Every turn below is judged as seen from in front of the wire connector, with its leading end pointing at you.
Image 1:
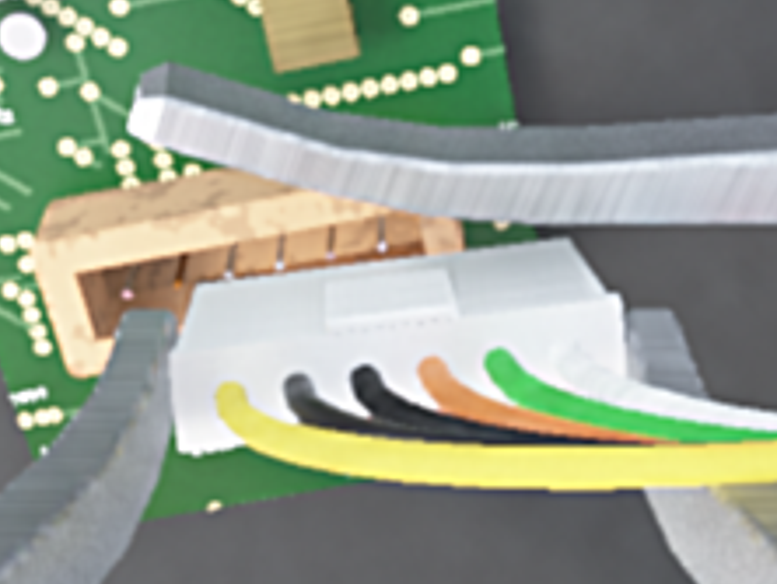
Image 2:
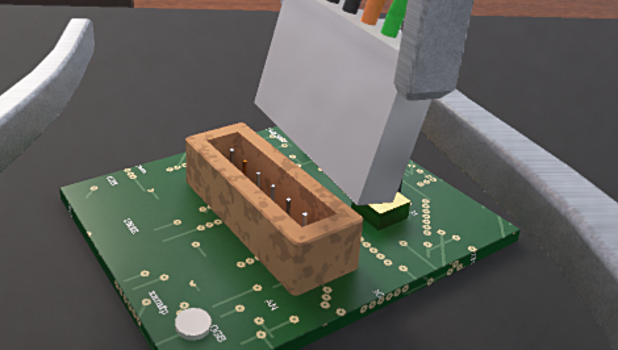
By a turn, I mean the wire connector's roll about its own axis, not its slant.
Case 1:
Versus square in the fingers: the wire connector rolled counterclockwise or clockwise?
clockwise
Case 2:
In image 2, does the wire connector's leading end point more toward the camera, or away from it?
away
